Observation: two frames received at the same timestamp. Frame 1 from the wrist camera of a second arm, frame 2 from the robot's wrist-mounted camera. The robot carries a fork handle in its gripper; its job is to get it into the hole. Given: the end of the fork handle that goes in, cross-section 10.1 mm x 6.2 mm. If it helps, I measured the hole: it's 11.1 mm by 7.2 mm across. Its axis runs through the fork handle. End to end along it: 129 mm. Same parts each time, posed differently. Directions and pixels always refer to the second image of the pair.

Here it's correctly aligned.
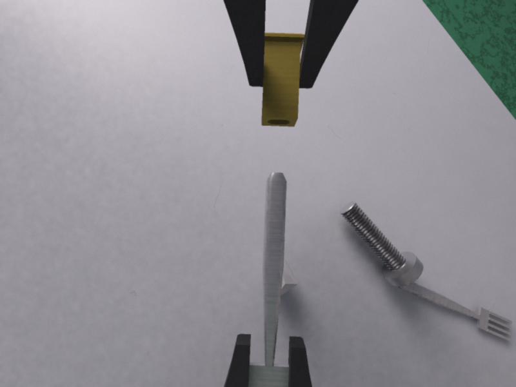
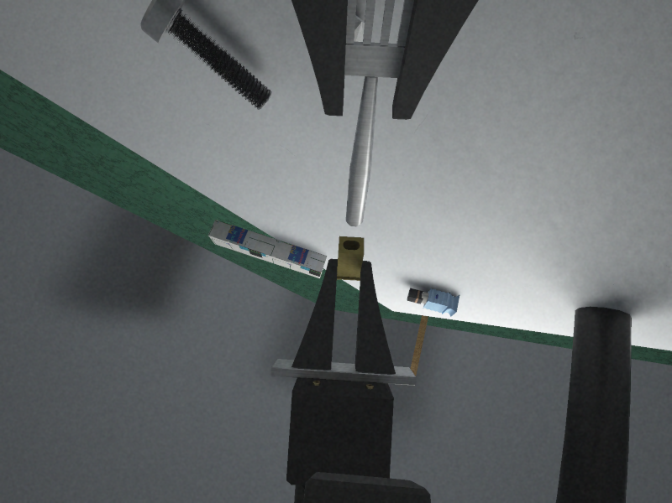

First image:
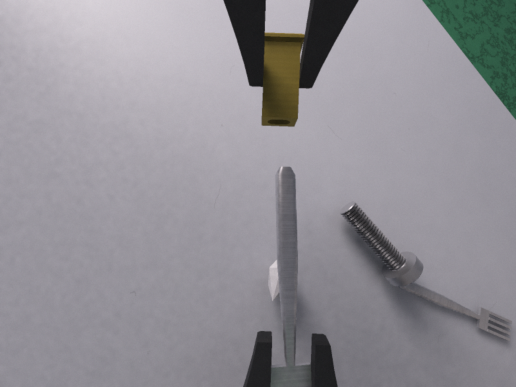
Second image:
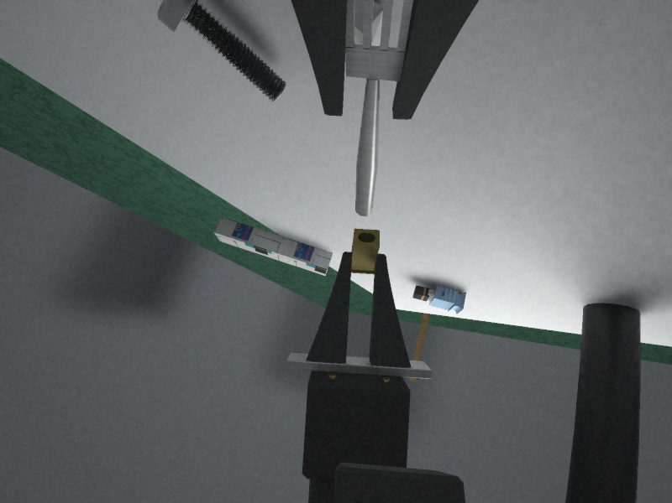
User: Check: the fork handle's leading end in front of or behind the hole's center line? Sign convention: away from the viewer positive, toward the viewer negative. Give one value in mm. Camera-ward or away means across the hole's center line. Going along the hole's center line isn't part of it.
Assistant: +2.7
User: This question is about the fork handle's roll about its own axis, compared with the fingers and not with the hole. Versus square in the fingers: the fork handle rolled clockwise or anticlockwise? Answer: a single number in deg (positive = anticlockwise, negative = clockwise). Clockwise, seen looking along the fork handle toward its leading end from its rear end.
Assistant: -7.6
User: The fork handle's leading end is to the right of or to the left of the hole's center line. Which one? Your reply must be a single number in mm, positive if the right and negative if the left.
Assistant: -4.6
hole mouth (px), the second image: (366, 237)
